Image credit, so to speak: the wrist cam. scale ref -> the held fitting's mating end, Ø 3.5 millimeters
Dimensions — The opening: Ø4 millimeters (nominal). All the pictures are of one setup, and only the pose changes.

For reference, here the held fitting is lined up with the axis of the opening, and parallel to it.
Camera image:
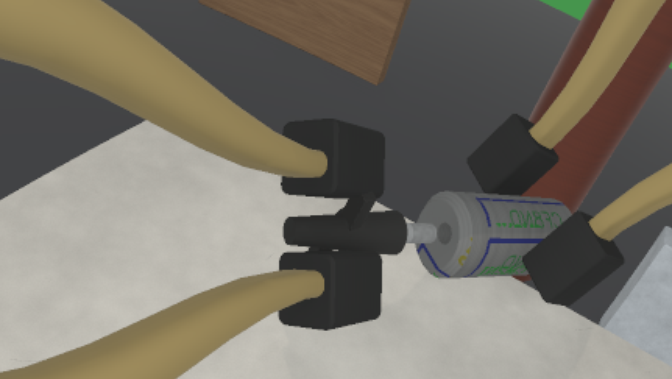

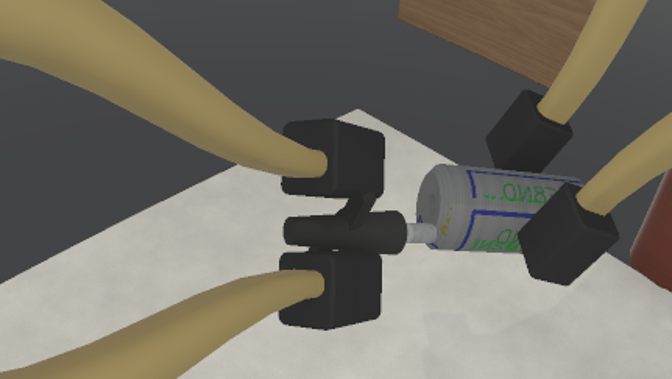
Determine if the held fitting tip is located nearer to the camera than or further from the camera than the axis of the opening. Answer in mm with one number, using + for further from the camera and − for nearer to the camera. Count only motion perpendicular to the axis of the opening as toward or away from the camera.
-3.8
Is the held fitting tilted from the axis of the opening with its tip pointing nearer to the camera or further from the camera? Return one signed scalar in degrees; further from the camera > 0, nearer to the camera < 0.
19
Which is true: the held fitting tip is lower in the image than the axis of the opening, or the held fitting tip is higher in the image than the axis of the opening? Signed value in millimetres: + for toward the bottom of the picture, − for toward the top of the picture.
5.3
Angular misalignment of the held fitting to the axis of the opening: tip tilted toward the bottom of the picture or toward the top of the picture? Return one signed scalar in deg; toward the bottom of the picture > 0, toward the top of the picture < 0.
-1

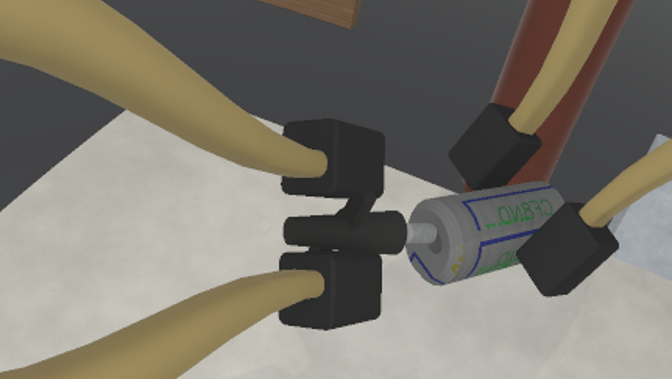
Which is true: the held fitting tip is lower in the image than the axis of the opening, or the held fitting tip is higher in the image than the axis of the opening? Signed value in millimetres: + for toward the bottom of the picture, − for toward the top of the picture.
-1.8
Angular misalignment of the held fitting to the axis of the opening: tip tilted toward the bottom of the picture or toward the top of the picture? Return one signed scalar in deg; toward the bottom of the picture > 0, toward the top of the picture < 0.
10
